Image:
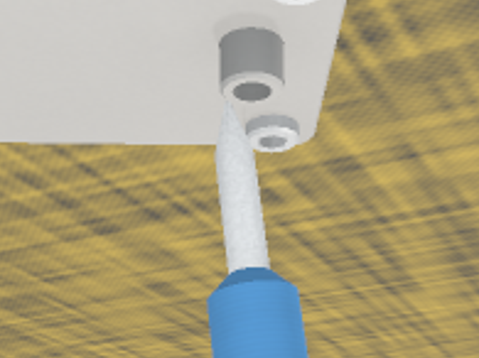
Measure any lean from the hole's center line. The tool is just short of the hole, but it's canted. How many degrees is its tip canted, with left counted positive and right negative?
+6°
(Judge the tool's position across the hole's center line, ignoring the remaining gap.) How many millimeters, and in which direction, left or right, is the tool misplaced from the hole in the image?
2.5 mm, left
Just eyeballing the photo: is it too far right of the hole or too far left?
It's too far left.
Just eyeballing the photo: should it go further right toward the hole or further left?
It should go further right.
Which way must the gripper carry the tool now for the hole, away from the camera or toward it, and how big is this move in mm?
Away from the camera, 4.5 mm.
